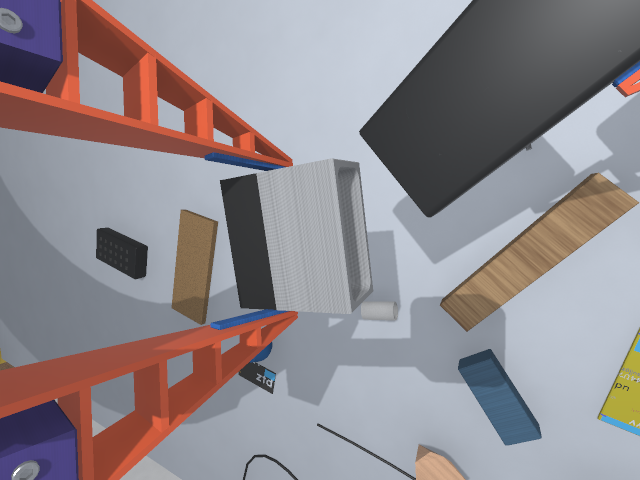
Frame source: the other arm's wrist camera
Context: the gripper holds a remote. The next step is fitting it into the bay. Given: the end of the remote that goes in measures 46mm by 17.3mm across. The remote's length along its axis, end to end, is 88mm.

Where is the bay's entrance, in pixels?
(355, 233)

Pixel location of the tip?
(399, 172)

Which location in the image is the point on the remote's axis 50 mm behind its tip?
(511, 67)

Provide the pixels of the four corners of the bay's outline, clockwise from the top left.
(336, 166), (358, 168), (371, 287), (353, 305)

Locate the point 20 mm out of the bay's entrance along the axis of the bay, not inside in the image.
(408, 229)

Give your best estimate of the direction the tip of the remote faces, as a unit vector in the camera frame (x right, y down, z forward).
[-0.58, 0.55, 0.60]

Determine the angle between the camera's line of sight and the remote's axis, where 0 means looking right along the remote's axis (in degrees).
71.4°

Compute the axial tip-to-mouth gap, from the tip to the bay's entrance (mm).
13.4 mm

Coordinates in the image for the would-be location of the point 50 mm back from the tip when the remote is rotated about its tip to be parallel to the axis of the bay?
(543, 149)

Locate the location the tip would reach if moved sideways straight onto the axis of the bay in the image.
(390, 230)

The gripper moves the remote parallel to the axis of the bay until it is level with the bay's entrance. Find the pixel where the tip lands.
(368, 177)

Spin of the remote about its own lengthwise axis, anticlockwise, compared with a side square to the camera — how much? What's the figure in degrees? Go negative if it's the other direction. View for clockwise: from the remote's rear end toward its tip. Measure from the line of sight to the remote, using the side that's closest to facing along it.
-11.8

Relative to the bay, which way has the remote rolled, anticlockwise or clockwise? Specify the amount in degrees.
anticlockwise, 1.4°

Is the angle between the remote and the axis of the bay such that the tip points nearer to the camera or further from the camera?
further

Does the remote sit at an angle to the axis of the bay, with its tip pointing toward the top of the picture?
no

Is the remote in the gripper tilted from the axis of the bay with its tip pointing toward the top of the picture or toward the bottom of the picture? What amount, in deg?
down, 32.4°

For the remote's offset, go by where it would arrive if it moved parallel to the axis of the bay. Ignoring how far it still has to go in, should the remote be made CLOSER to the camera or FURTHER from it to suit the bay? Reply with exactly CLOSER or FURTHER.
CLOSER
